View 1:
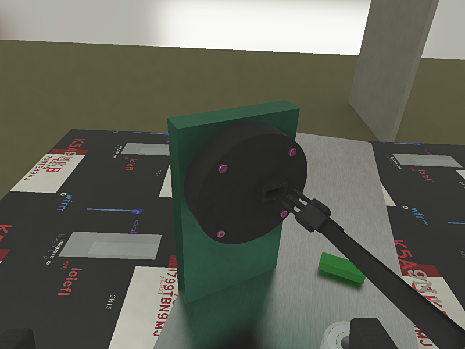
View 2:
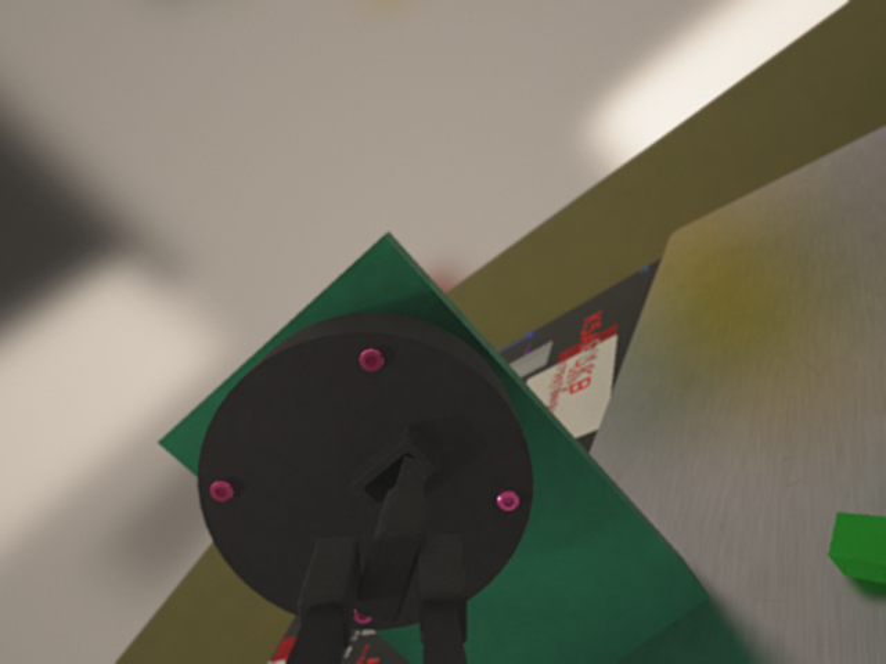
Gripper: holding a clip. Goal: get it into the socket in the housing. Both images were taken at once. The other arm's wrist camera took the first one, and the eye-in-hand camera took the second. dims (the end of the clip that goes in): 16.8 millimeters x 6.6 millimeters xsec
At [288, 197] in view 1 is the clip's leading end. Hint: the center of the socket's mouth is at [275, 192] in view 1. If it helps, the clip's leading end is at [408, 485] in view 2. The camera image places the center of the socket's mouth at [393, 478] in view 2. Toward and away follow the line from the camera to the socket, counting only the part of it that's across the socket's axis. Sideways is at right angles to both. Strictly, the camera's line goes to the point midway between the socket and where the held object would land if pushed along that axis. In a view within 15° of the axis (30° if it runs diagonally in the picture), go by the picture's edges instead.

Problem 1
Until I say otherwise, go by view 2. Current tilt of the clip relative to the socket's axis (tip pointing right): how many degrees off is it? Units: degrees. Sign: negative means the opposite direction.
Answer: 5
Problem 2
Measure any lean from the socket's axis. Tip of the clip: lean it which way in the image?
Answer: Left
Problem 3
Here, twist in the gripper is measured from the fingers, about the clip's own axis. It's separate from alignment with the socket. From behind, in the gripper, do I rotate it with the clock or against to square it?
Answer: against
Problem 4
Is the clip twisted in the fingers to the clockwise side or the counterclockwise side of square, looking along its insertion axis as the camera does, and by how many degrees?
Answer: the clockwise side, 18 degrees
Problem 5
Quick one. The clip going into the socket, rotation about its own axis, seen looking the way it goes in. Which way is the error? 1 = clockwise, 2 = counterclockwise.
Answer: 2
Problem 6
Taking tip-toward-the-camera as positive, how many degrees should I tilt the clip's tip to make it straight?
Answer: 4 degrees
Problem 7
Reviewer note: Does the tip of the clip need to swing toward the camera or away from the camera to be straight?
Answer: The tip needs to swing 4° toward the camera.
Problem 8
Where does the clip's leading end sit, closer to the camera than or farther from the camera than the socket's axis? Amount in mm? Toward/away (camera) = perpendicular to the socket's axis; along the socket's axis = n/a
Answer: Closer, 4.3 mm
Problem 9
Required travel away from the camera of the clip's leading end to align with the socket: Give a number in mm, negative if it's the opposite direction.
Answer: 4.3
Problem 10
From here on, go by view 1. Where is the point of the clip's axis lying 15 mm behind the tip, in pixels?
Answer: [300, 206]
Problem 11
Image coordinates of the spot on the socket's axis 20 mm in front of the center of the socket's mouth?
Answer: [290, 206]
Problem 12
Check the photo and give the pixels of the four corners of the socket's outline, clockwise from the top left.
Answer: [266, 191], [285, 186], [284, 193], [265, 199]
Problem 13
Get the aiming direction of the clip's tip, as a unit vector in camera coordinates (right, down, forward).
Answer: [-0.47, -0.39, 0.79]
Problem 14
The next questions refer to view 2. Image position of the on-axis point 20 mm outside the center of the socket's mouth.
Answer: [388, 522]
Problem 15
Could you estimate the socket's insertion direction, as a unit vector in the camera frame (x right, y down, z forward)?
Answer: [-0.03, -0.24, 0.97]
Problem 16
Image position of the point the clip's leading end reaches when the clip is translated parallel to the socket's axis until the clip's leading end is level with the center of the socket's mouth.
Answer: [409, 466]
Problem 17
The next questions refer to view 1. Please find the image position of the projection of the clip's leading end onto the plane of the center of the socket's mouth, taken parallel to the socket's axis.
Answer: [281, 191]
